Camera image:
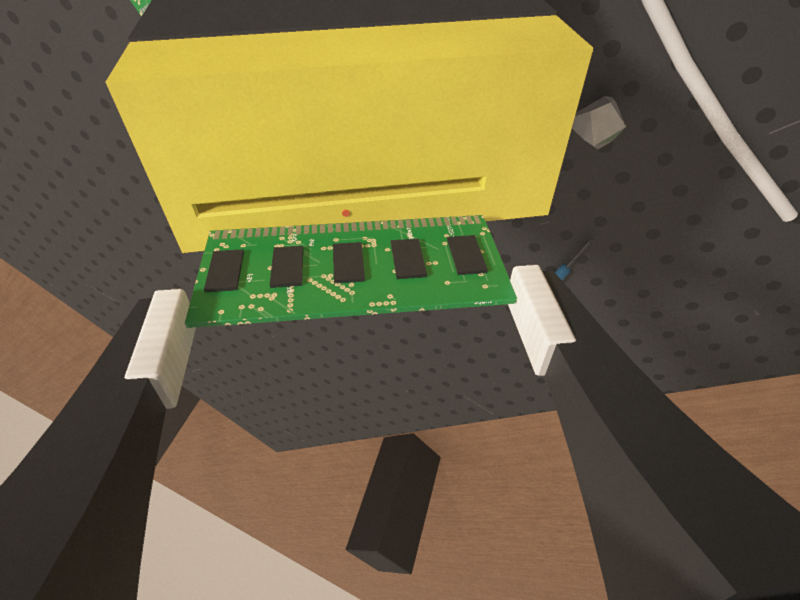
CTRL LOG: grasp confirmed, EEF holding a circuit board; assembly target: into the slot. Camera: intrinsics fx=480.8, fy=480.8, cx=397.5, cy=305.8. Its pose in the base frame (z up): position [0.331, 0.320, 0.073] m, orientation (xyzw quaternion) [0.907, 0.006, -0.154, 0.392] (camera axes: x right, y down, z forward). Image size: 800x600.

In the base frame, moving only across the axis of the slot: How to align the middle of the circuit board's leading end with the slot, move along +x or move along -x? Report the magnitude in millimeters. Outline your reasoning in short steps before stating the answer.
Move right ≈ -0.5 mm, along [0.90, -0.07, -0.43]
Move to the far side ≈ -7.6 mm, along [-0.08, -1.00, -0.01]
x: -0.5 × 0.9 + -7.6 × -0.08 = 0.2 mm
=> +x, 0.2 mm
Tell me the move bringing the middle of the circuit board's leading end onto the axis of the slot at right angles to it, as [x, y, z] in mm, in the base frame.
[0.2, 7.6, 0.3]
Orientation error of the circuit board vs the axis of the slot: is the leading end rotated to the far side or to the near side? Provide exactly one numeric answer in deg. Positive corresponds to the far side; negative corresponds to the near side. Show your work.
Leading end at x=349, y=224
30 mm back along its center line: x=355, y=305
If it were straight, that would be at x=361, y=309
The difference has a component of 4.2 px to the near side
At about 3.13 px/mm, that's 4.2 / 3.13 = 1.3 mm
Its back end leans asin(1.3 / 30) = 2° that way, so its leading end points to the far side
=> 2
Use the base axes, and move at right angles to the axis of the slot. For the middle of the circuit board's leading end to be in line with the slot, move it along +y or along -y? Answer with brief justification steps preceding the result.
Move right ≈ -0.5 mm, along [0.90, -0.07, -0.43]
Move to the far side ≈ -7.6 mm, along [-0.08, -1.00, -0.01]
y: -0.5 × -0.07 + -7.6 × -1.0 = 7.6 mm
=> +y
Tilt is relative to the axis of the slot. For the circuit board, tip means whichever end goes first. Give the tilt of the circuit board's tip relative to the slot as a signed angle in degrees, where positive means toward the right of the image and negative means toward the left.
+2°
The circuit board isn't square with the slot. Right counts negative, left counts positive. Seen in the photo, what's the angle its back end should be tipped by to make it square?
-2°
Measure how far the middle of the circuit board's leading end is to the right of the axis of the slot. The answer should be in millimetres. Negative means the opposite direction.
0.5
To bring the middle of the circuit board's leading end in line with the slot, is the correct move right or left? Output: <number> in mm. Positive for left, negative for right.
0.5
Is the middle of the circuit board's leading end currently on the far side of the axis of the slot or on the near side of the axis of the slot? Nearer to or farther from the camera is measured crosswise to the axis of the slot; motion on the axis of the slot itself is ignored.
far side
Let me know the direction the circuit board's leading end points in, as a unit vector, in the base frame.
[-0.39, 0.00, -0.92]
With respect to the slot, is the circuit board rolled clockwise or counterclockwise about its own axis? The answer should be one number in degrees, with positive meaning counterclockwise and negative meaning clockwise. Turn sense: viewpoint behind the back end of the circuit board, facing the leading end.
-1
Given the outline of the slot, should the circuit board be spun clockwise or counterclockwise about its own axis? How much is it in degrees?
counterclockwise, 1°
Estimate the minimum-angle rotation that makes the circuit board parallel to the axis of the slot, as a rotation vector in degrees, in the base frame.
[2, 2, -1]
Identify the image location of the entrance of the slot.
x=343, y=196
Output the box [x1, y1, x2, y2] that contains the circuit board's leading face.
[215, 214, 477, 234]
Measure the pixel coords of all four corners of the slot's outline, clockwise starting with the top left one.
x=196, y=205, x=482, y=178, x=480, y=188, x=199, y=215
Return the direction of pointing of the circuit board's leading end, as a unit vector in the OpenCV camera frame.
[-0.11, -0.70, 0.70]
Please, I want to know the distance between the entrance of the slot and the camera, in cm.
12.4 cm
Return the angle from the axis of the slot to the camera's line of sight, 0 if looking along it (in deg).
34°
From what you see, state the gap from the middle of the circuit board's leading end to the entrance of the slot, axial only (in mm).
1.5 mm
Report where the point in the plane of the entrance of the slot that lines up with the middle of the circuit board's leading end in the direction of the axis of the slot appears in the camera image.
x=349, y=220
